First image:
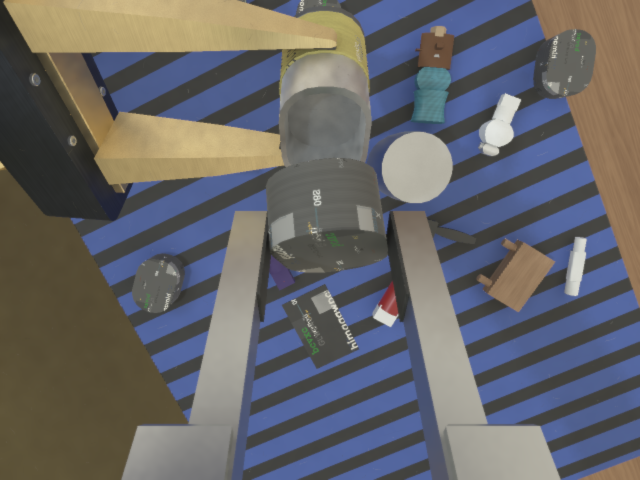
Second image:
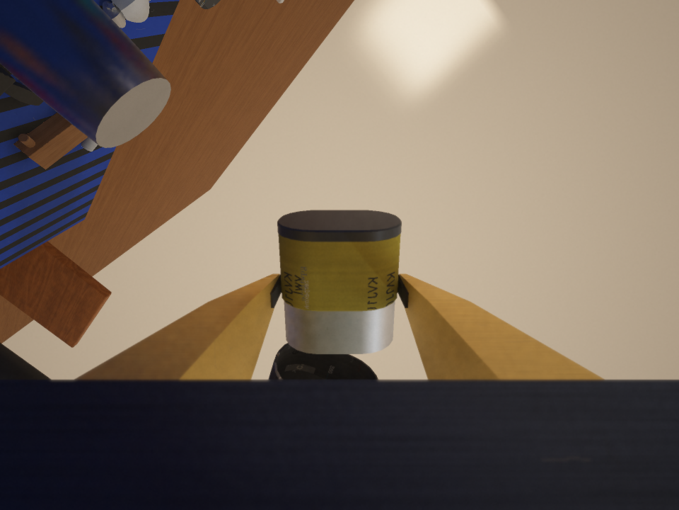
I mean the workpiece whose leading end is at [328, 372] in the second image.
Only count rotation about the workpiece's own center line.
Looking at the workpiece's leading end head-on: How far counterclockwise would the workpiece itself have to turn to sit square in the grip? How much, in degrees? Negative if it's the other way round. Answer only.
+11.5
